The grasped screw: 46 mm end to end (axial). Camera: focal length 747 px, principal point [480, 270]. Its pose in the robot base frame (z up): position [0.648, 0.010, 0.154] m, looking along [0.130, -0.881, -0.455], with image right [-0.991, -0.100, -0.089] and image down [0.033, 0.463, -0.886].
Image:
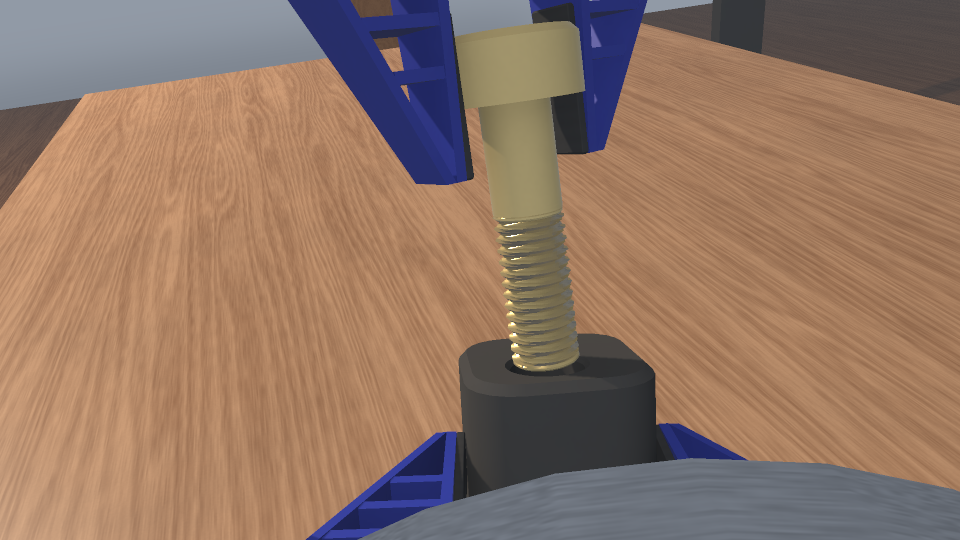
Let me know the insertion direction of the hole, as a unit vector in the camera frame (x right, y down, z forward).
[0.05, 0.99, 0.16]
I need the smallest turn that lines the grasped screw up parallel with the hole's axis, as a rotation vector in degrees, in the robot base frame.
[5, -4, -1]
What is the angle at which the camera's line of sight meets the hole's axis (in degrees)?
74°
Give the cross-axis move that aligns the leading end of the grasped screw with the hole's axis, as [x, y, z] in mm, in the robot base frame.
[-0.1, 0.1, 0.0]
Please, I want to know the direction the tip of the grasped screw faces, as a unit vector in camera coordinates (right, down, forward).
[0.14, 0.96, 0.24]
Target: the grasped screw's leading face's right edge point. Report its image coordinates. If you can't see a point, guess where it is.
[579, 355]
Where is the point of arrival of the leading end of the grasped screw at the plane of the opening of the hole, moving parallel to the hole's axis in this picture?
[546, 363]
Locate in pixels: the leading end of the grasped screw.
[546, 359]
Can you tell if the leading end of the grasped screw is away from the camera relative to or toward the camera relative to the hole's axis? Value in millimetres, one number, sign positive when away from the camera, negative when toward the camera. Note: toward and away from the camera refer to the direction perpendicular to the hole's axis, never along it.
+0.1
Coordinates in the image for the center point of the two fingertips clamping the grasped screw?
[514, 165]
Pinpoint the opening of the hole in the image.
[547, 363]
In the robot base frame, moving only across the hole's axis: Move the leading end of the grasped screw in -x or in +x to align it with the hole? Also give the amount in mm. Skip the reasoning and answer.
-x, 0.1 mm
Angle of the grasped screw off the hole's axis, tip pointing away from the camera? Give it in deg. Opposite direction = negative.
+5
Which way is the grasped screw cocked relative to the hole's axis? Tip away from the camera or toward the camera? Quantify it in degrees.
Away, 5°
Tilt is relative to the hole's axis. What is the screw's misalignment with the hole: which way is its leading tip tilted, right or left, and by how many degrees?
Right, 5 degrees
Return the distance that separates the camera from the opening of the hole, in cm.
10.9 cm
